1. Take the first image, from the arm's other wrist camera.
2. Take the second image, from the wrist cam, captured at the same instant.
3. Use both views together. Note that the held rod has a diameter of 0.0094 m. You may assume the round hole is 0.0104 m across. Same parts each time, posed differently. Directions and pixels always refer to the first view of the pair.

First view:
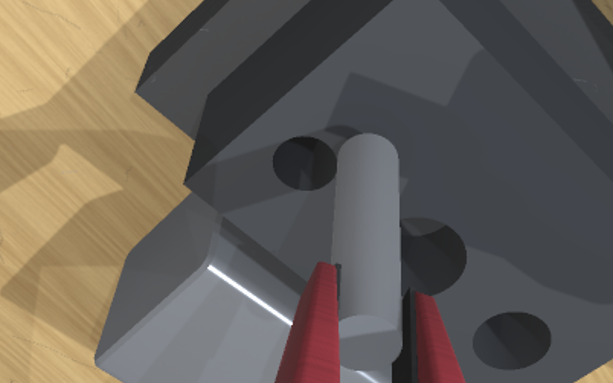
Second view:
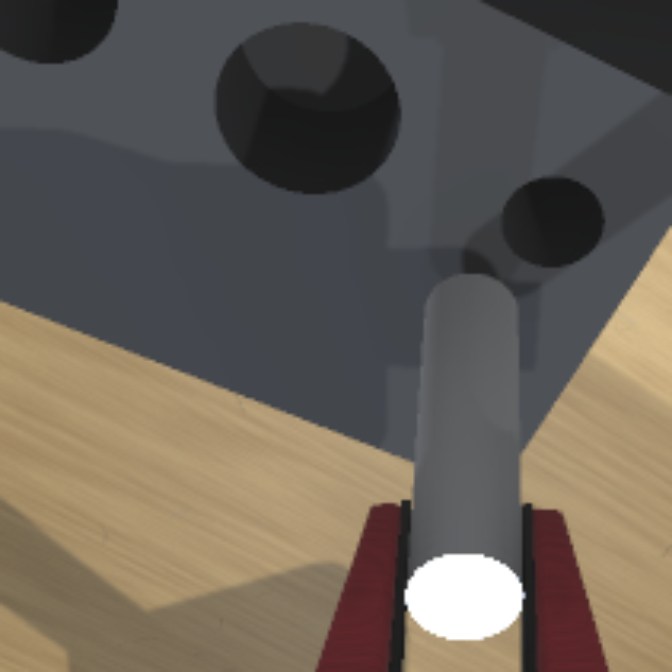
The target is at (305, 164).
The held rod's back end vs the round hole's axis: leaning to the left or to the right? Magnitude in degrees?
0 deg

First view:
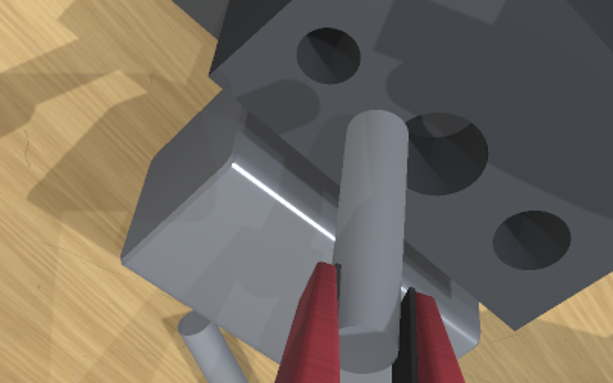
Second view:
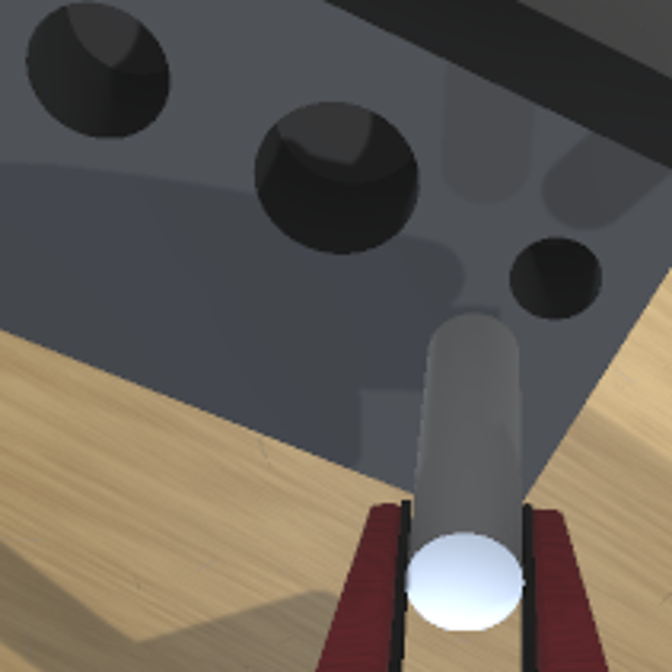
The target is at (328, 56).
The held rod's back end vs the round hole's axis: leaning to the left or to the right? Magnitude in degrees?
Left, 1 deg

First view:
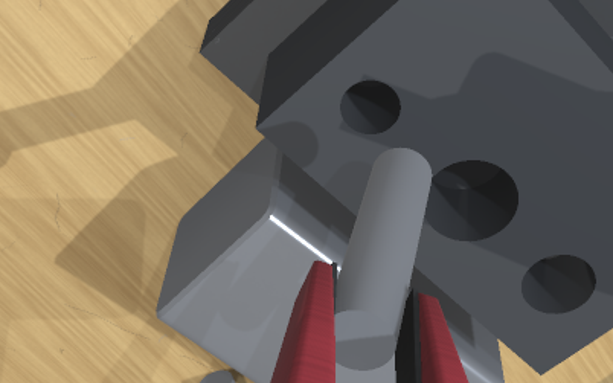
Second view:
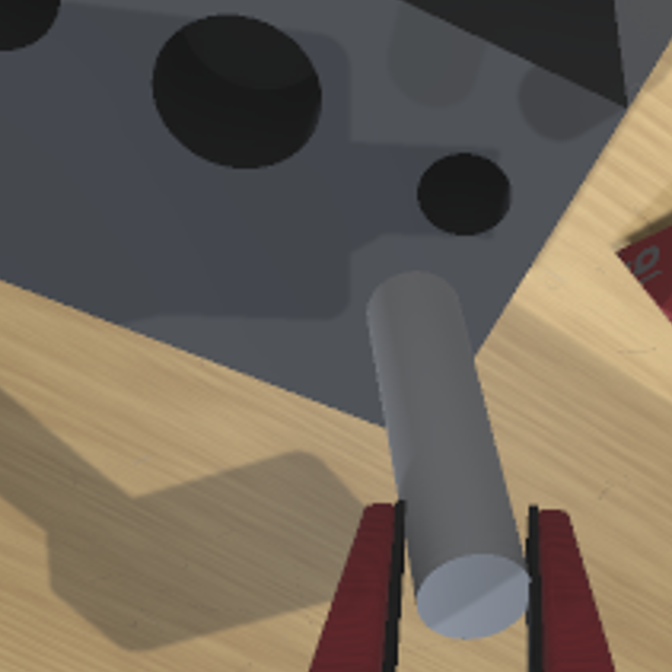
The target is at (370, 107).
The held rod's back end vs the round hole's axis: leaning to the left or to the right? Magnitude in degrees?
Left, 9 deg

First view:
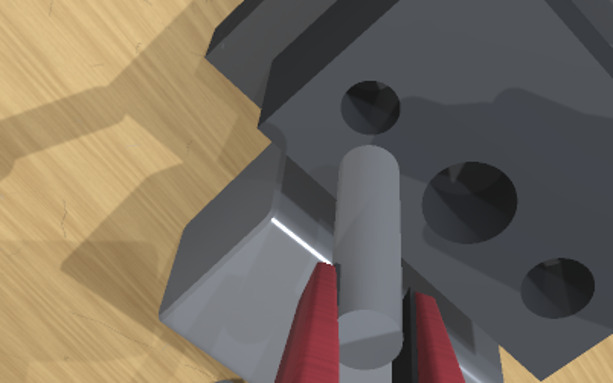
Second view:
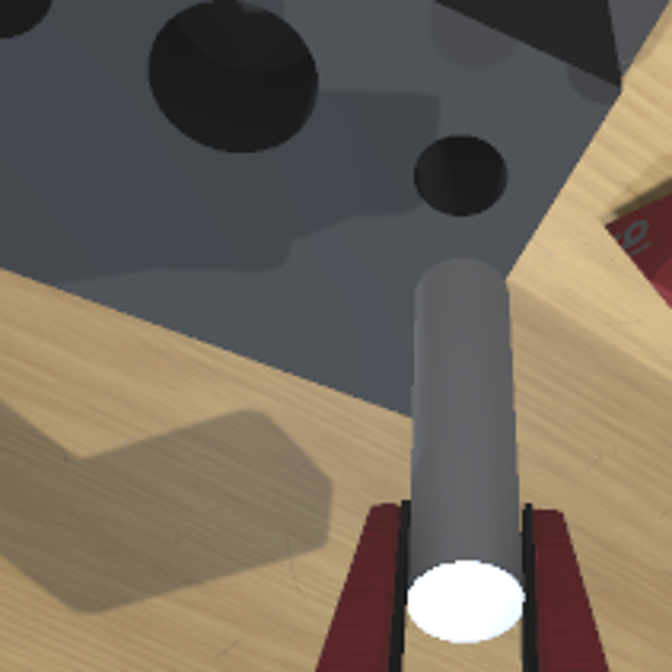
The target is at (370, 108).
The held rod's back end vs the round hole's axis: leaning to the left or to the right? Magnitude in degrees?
0 deg

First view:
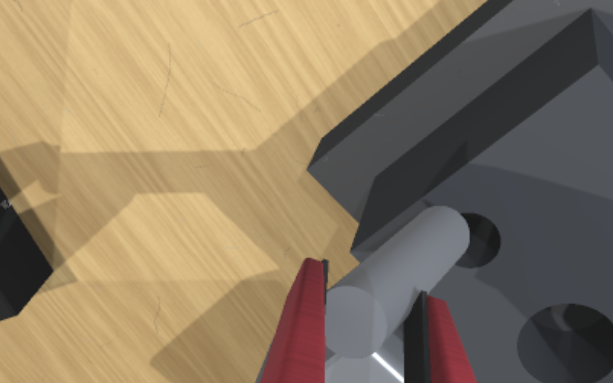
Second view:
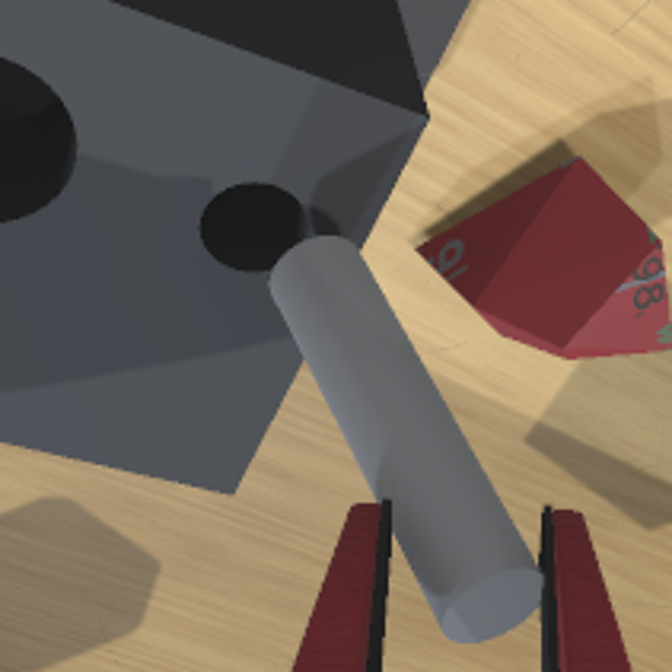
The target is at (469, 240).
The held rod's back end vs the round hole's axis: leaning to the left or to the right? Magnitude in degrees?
Left, 12 deg

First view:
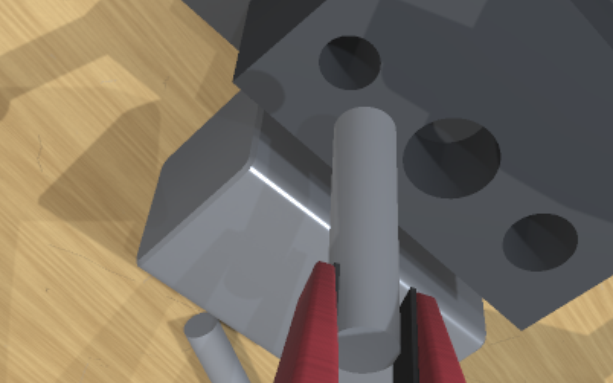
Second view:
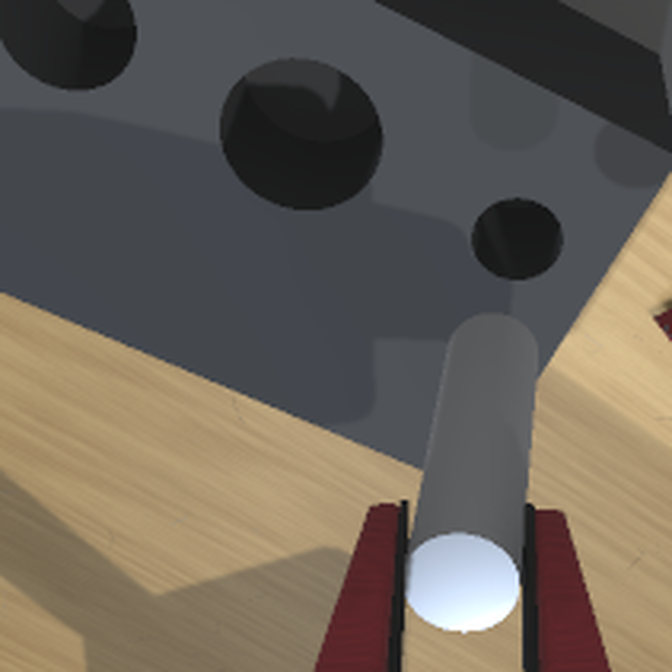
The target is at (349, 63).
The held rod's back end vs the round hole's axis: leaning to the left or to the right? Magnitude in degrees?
Right, 1 deg
